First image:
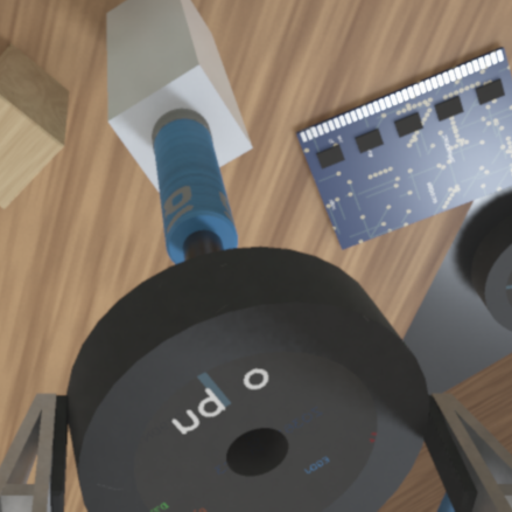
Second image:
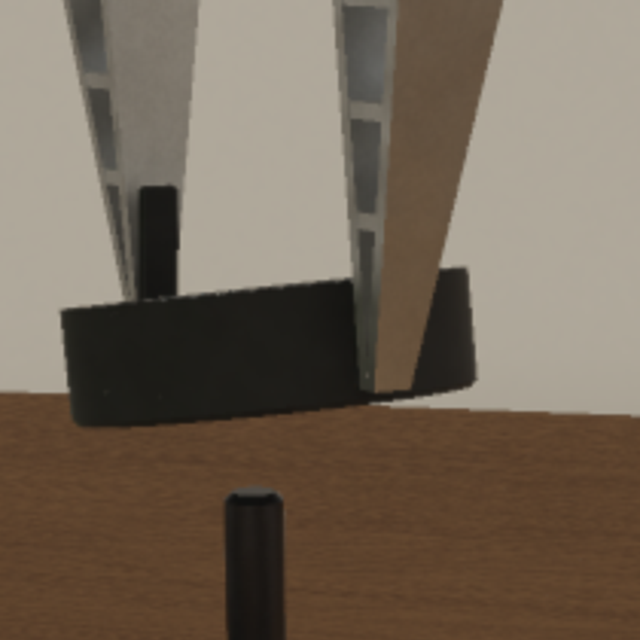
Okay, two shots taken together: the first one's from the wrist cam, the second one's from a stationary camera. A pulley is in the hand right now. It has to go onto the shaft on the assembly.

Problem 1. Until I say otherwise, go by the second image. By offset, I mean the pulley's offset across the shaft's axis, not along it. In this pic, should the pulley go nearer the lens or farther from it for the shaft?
Nearer

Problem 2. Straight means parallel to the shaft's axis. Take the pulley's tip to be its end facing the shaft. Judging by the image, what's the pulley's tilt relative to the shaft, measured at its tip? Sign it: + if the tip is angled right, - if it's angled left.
5°

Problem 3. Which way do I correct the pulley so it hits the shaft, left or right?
left

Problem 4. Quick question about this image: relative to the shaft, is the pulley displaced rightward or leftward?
It's displaced rightward.

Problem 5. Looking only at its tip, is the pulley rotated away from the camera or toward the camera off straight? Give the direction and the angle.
Toward the camera, 8°
